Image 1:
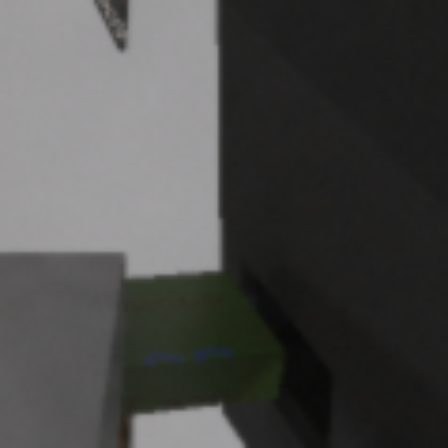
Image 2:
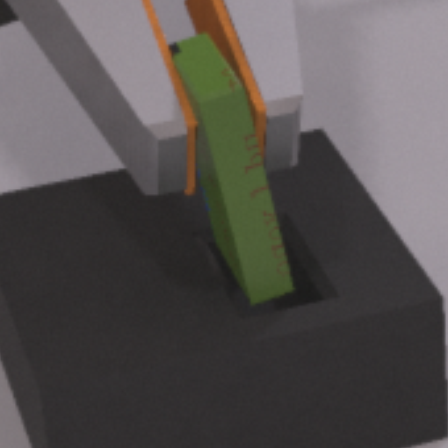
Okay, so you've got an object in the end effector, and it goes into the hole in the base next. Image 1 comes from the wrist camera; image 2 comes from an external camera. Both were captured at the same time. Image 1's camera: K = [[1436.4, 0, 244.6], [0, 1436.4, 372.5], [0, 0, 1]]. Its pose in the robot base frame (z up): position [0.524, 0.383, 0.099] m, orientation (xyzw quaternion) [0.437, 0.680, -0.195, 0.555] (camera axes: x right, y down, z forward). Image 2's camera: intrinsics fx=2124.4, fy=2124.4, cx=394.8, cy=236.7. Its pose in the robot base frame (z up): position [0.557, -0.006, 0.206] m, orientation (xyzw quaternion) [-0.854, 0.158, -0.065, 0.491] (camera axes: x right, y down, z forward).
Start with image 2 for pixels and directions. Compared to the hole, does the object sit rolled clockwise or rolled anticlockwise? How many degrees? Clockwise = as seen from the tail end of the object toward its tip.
0 deg
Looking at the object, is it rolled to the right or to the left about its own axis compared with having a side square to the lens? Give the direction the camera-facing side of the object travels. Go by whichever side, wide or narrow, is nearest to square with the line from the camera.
Right
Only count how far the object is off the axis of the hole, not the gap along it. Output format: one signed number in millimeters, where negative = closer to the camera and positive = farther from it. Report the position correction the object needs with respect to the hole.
4
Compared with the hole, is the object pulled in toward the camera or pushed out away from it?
Pulled in
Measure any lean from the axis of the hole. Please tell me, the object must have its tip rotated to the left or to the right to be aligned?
To the left.
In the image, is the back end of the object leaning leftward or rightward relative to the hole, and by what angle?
Leftward, 8°
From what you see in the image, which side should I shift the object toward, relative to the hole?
The right
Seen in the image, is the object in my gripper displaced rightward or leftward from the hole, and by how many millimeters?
Leftward, 1 mm
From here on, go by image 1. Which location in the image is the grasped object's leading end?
(254,331)
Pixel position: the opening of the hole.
(281,363)
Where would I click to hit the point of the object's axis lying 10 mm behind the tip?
(175,339)
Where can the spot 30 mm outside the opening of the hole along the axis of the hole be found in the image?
(33,422)
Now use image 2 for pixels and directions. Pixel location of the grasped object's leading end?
(255,269)
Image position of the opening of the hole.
(264,263)
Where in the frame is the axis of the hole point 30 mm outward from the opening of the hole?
(247,82)
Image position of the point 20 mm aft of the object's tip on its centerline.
(225,154)
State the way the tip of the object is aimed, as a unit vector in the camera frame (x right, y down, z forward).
[0.17, 0.82, 0.55]
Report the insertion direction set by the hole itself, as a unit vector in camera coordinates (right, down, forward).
[0.04, 0.86, 0.51]
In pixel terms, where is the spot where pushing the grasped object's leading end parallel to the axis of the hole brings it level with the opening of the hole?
(256,279)
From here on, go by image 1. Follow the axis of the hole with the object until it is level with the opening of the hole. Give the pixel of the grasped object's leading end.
(268,328)
